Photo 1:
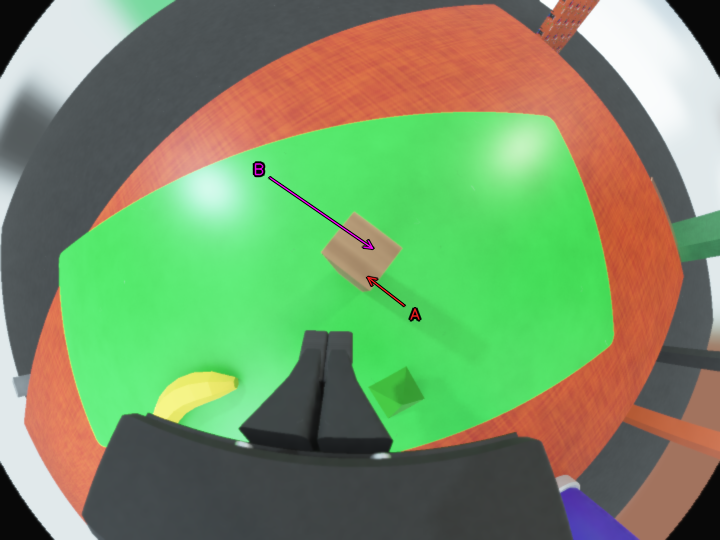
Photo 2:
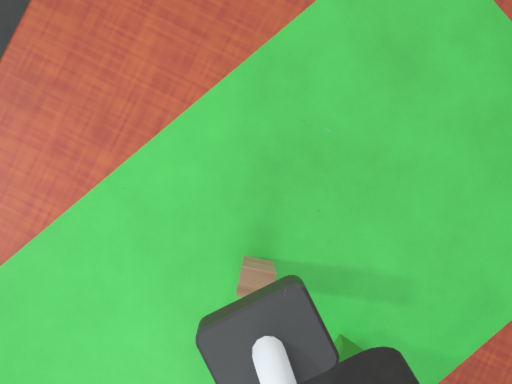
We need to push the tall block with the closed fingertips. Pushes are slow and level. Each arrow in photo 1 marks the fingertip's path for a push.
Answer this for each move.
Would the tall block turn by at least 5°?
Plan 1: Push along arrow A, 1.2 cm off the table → No.
